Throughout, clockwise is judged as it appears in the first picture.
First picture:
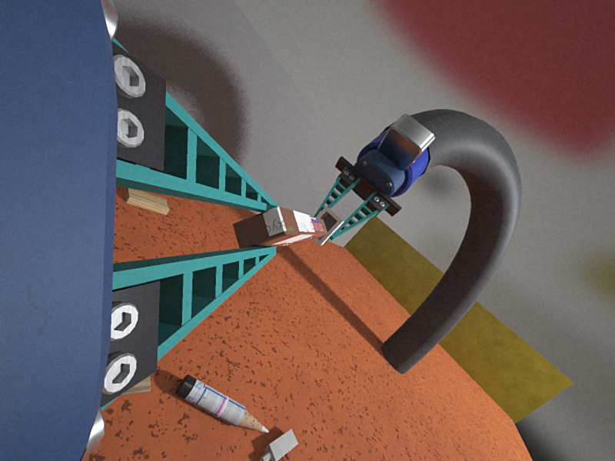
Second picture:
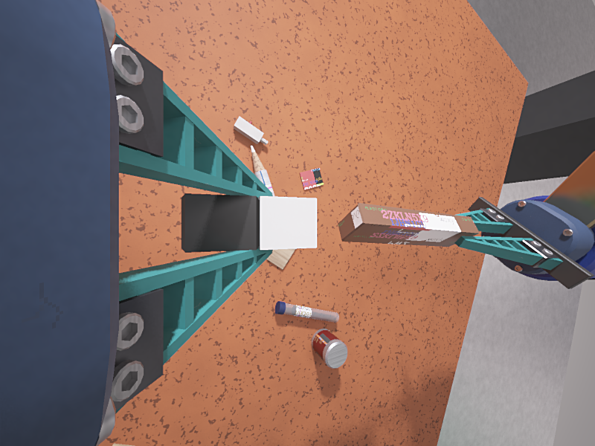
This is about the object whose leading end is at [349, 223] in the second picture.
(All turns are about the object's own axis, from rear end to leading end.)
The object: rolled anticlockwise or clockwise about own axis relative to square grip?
anticlockwise
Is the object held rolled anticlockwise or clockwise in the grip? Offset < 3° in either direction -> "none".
anticlockwise
